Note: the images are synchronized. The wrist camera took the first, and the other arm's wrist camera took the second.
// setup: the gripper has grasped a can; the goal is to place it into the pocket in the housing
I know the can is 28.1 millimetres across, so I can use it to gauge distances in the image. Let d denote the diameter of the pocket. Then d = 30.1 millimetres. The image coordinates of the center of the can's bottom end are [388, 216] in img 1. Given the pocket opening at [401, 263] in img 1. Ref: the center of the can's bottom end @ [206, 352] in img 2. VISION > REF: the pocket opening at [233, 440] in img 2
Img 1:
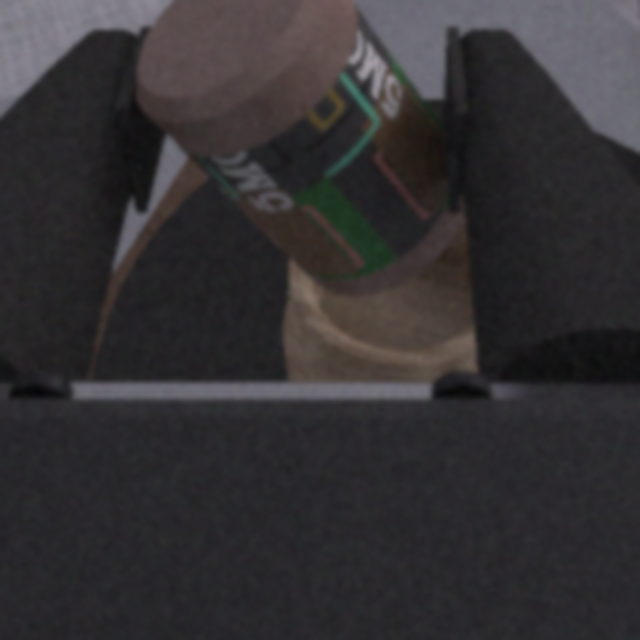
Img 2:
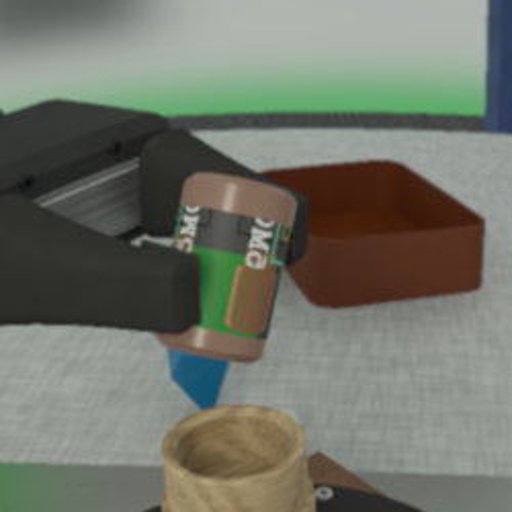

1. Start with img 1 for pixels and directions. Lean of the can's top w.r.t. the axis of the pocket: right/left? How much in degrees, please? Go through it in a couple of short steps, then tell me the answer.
Lower end at [388, 216]
30 mm back along its center line: [278, 86]
If it were straight, that would be at [387, 65]
The difference has a component of 110.0 px left
At about 7.91 px/mm, that's 110.0 / 7.91 = 13.9 mm
Its top leans asin(13.9 / 30) = 28° that way, so its lower end points right
=> left, 28°
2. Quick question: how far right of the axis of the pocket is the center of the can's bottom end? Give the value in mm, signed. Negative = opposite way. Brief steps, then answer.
Lower end at [388, 216], pocket at [401, 263]
Gap along the axis ≈ 22.4 mm
Pushed straight in, it lands at [388, 304]
Its miss has a component of 12.7 px left
Scale that way ≈ 6.18 px/mm
Offset = 12.7 / 6.18 = 2.1 mm
=> -2.1
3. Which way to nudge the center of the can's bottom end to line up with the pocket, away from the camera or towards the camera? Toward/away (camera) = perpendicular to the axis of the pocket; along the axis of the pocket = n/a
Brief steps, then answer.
Img 1: lower end at [388, 216], pocket at [401, 263]
Img 2: lower end at [206, 352], pocket at [233, 440]
Let g be the gap along the axis, d the offset away from img 1's camera, and s the offset to the right in img 1
s ≈ -2.1 mm
In img 1 it looks 6.7 mm out along the axis: 0.58 g + 0.81 d + 0.01 s = 6.7
In img 2 it looks 22.3 mm out along the axis: 0.84 g - 0.34 d - 0.42 s = 22.3
Solving: g = 22.4 mm, d = -7.7 mm
=> away
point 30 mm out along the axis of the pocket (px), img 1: [402, 140]
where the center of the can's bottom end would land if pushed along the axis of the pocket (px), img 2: [214, 428]
